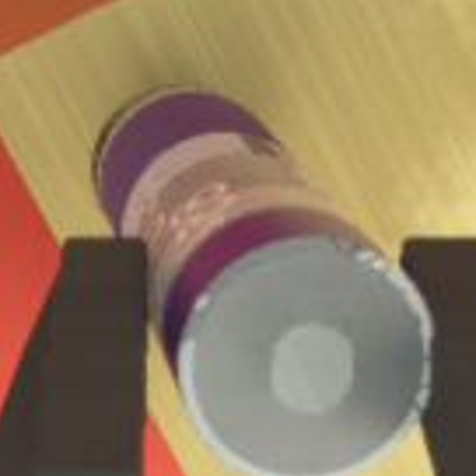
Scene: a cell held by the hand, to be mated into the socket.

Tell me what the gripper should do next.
Tilt the cell's tail end 7° to the left and 5° further from the camera, pivoting on its tip. Shift the cell 1 mm to the left and 1 mm further from the camera. Then guide it straight in.

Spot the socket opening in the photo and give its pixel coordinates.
(181,170)

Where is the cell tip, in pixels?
(187,176)

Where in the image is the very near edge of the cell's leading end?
(184,87)

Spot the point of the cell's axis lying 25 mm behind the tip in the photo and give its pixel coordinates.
(224,233)

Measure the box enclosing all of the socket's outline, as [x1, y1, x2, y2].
[91, 83, 271, 256]

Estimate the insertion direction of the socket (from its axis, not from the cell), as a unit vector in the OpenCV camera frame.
[0.00, -0.32, 0.95]

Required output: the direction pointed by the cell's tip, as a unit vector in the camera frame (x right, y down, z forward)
[-0.12, -0.23, 0.96]

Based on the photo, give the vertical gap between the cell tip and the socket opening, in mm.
5

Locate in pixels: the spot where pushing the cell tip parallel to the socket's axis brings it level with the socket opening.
(187,161)
